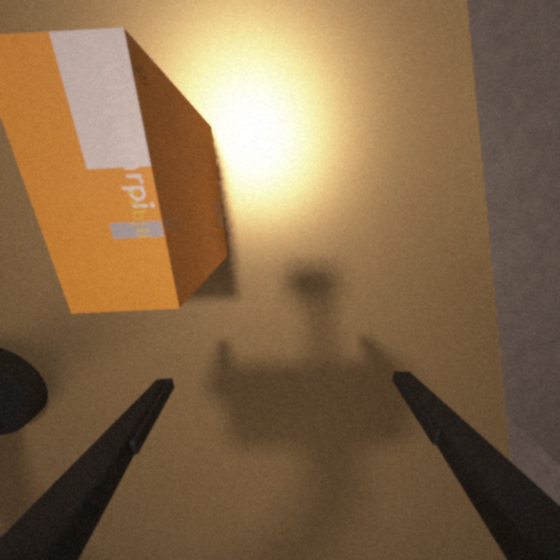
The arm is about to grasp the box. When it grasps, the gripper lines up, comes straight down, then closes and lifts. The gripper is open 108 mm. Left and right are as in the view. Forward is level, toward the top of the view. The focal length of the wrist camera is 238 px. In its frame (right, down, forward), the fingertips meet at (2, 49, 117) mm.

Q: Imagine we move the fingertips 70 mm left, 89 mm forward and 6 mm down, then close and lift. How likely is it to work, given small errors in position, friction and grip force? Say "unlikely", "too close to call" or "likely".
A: likely

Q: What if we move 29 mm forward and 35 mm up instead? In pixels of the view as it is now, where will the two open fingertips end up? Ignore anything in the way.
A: (114, 387) and (457, 376)

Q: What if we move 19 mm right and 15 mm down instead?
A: (220, 362) and (414, 356)

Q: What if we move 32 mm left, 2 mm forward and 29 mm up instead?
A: (56, 433) and (343, 424)

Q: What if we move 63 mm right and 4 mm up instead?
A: (301, 387) and (526, 380)

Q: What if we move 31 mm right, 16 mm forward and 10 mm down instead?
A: (238, 341) and (448, 335)

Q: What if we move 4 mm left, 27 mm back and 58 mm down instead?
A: (205, 356) and (346, 351)

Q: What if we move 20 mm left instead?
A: (131, 383) and (351, 376)

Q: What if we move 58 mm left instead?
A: (54, 383) and (274, 376)
